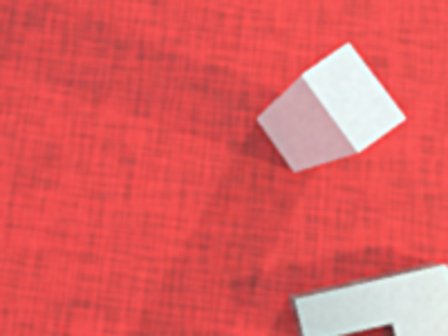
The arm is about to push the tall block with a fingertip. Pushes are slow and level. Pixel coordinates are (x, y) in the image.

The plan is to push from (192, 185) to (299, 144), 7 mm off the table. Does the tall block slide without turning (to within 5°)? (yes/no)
no
